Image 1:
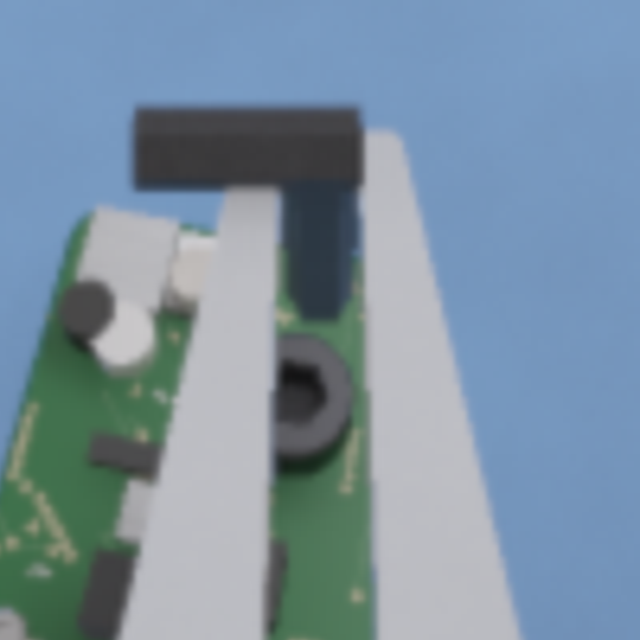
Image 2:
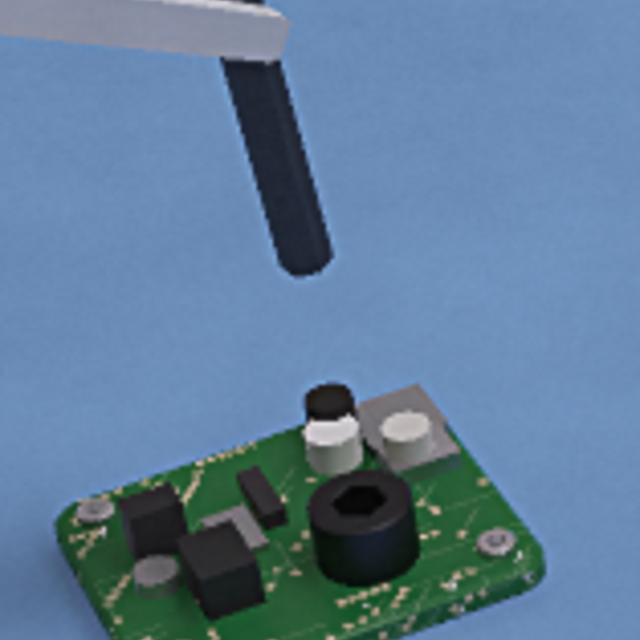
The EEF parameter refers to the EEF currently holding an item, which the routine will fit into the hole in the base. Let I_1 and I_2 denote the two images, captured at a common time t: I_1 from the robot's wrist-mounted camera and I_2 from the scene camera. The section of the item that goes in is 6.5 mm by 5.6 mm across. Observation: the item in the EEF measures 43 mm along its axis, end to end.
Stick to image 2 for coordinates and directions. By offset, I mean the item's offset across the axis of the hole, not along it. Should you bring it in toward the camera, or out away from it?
Out away from it

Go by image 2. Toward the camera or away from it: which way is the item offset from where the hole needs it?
Toward

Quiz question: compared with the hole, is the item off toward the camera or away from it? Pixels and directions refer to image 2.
Toward it

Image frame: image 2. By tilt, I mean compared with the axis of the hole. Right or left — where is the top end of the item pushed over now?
It is pushed over to the left.

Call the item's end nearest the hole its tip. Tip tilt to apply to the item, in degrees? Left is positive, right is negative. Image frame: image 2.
+5°

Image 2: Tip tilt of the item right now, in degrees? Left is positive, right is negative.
-5°

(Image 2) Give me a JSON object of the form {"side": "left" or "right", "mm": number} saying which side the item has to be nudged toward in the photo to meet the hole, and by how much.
{"side": "right", "mm": 1}

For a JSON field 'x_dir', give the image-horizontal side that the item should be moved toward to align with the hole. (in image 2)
right

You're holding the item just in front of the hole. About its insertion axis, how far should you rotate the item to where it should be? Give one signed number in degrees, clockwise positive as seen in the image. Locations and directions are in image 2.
+11°

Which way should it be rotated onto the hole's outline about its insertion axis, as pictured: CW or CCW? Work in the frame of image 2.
CW

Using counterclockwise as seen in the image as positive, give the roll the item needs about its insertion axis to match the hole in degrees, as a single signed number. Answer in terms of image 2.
-11
